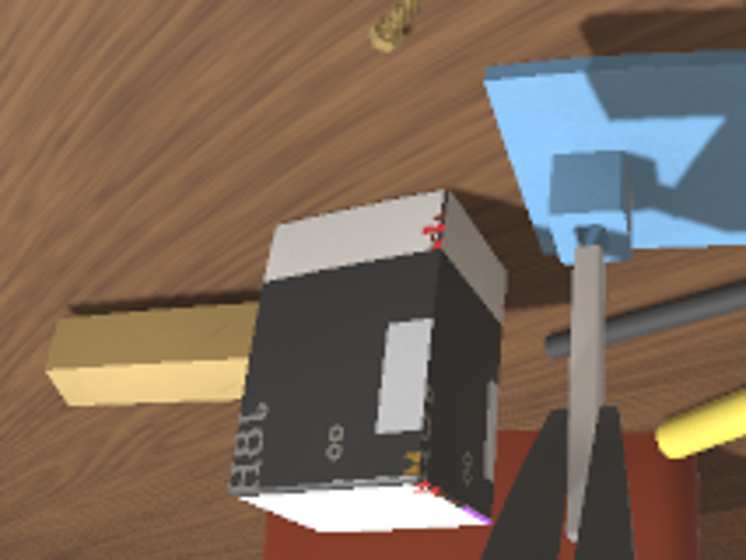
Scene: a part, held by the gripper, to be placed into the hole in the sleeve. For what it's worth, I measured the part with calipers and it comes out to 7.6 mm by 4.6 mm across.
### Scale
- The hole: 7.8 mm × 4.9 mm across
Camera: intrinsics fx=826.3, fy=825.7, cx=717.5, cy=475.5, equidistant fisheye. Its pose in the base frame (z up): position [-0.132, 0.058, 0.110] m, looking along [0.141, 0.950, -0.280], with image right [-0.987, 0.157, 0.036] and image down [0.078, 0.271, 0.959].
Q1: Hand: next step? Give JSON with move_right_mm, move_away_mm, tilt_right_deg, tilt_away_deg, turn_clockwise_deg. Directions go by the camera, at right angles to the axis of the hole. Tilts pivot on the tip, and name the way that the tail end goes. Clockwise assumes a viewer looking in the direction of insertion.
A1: {"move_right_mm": 0.0, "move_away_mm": -0.1, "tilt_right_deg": 0, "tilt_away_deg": 0, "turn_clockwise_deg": 0}
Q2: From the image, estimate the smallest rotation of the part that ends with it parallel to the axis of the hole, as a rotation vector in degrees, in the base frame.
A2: [0, 0, 0]
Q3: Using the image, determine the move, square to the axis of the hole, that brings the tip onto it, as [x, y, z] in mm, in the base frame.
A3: [-0.1, -0.1, 0.0]
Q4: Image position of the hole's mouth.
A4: (591, 238)
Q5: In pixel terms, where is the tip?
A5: (590, 257)
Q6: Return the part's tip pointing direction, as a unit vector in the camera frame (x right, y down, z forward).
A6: [-0.04, -0.96, 0.28]
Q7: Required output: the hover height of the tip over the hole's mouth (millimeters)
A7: 4 mm
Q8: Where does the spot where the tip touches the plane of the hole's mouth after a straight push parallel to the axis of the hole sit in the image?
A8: (591, 238)
